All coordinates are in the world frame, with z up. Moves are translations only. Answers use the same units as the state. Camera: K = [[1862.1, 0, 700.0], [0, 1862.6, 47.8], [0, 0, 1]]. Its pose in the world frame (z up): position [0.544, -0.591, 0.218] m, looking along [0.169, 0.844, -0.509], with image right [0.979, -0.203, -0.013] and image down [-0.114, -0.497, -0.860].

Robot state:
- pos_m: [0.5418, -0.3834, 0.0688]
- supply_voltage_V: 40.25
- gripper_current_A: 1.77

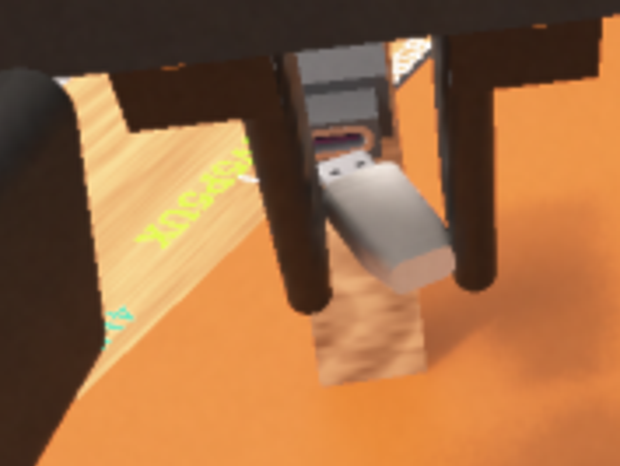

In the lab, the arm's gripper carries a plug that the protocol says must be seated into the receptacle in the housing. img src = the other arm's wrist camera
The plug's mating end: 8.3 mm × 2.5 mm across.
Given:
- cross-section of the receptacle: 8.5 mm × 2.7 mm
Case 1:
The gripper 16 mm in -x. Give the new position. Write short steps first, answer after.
Now at [0.5418, -0.3834, 0.0688]
Move by [-0.0160, 0.0000, 0.0000]
x: 0.5418 - 0.0160 = 0.5258
y: -0.3834 + 0.0000 = -0.3834
z: 0.0688 + 0.0000 = 0.0688
So: [0.5258, -0.3834, 0.0688]
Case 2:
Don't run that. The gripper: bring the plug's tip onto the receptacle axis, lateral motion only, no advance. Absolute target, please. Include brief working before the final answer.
Now at [0.5418, -0.3834, 0.0688]
Move by [-0.0004, 0.0000, -0.0010]
x: 0.5418 - 0.0004 = 0.5414
y: -0.3834 + 0.0000 = -0.3834
z: 0.0688 - 0.0010 = 0.0678
So: [0.5414, -0.3834, 0.0678]
